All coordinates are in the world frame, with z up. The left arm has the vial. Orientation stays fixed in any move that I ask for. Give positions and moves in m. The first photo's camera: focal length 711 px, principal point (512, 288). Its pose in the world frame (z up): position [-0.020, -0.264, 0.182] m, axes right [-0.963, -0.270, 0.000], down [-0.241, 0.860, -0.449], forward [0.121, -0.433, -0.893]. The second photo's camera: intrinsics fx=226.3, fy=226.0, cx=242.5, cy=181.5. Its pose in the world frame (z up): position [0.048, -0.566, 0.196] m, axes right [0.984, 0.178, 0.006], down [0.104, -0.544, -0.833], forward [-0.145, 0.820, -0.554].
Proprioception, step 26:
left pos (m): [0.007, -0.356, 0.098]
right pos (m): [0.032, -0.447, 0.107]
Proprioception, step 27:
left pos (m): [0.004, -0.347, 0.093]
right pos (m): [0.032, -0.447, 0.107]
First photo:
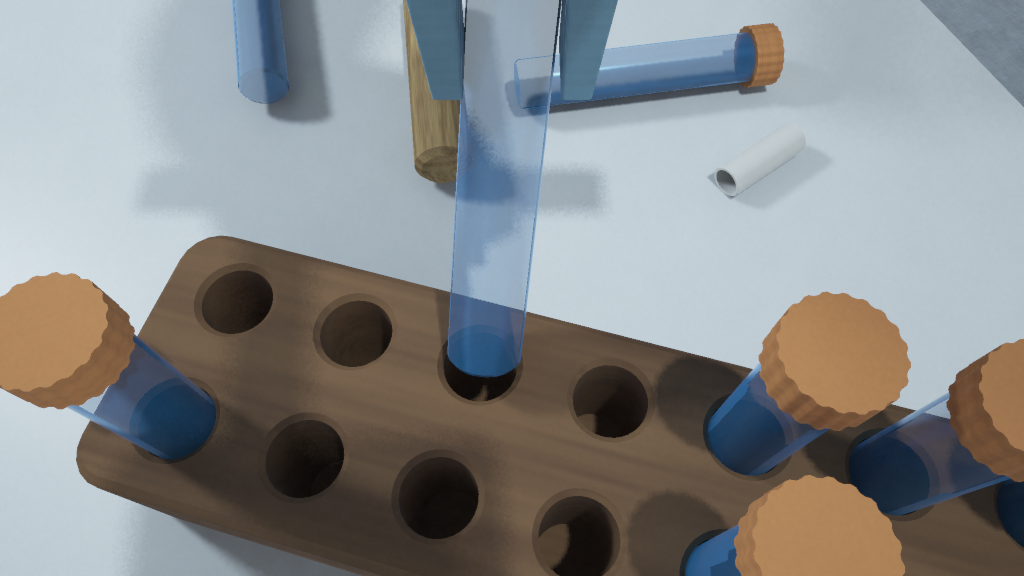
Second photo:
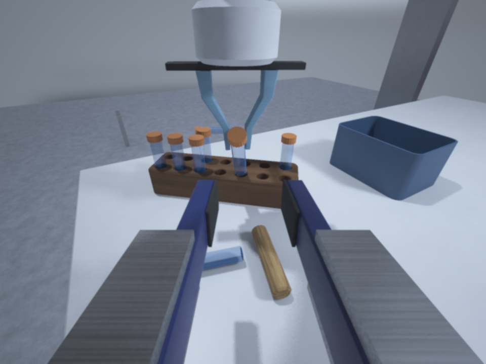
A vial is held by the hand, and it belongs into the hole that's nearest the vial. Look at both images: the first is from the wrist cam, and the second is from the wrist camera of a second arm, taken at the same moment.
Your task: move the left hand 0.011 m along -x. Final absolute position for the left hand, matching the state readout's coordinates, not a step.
[-0.007, -0.347, 0.093]
